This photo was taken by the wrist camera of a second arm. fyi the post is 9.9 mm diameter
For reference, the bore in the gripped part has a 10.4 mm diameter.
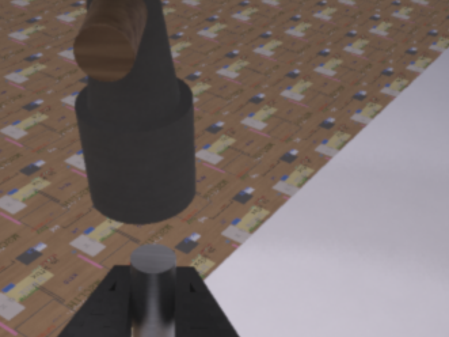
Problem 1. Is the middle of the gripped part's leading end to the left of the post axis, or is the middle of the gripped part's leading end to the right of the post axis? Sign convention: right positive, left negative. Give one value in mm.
-1.9
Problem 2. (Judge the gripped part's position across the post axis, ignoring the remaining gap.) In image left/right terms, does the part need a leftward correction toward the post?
No
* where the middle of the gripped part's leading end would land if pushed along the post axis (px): (144, 247)
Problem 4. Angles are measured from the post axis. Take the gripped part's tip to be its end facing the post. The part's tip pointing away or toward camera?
away
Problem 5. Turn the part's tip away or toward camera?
toward
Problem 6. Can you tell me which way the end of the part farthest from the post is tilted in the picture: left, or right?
Left
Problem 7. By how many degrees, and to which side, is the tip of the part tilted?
4° to the right
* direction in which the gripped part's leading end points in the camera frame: [0.04, 0.71, 0.70]
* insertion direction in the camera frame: [-0.03, 0.77, 0.64]
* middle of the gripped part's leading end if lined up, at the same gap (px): (153, 200)
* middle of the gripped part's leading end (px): (143, 190)
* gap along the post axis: 14.9 mm
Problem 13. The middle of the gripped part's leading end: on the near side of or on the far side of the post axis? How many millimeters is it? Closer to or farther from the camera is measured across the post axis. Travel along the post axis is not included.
far side, 3.7 mm
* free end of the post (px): (153, 258)
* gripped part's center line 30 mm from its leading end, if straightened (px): (141, 46)
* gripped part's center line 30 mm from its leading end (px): (129, 53)
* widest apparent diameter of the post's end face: 46 px
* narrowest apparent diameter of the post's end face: 30 px
